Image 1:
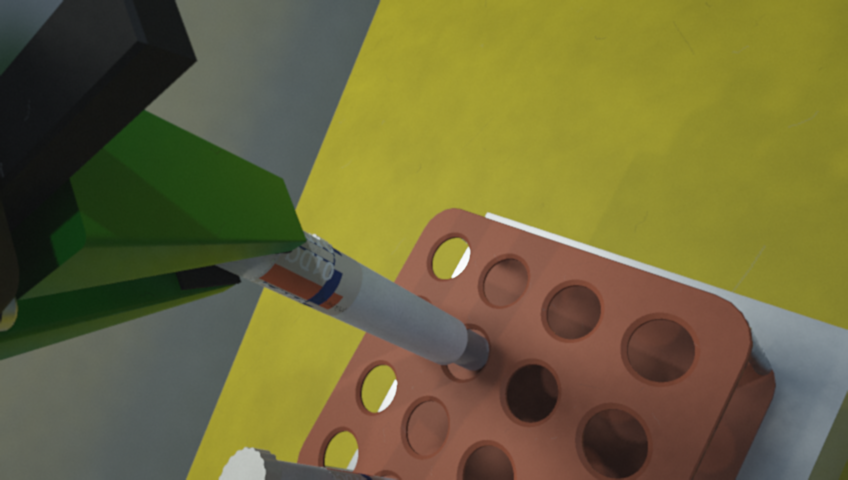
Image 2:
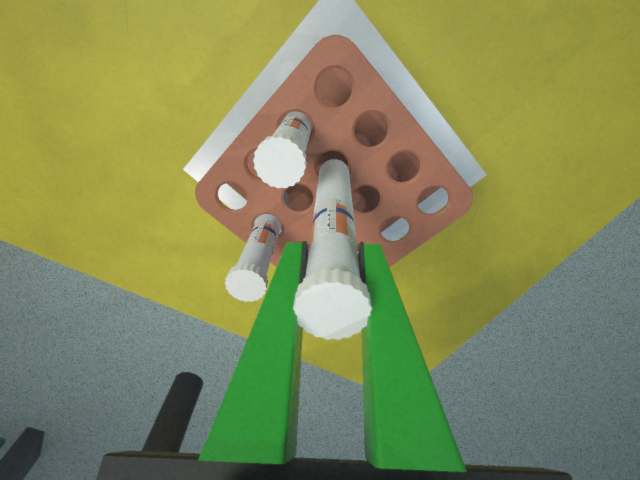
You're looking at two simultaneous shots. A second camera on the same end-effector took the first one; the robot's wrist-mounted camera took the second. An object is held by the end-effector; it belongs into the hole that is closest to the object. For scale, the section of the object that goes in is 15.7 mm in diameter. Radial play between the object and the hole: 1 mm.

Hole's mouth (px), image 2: (332, 166)
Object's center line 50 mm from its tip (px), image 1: (342, 288)
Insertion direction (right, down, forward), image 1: [0.59, 0.41, 0.70]
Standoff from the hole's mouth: 11.1 mm
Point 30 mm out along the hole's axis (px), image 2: (331, 187)
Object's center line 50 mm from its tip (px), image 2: (333, 216)
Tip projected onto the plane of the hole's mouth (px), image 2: (334, 166)
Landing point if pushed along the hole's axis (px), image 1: (466, 351)
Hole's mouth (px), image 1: (464, 352)
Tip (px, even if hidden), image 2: (334, 173)
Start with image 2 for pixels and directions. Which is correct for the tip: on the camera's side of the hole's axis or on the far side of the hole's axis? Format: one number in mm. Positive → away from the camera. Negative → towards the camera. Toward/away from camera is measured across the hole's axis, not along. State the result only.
-0.2
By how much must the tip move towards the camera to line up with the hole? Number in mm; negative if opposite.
-0.2
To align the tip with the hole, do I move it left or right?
Left
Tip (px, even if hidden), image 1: (448, 341)
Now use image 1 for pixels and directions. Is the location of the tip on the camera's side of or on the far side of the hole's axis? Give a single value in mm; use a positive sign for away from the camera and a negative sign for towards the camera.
-0.6
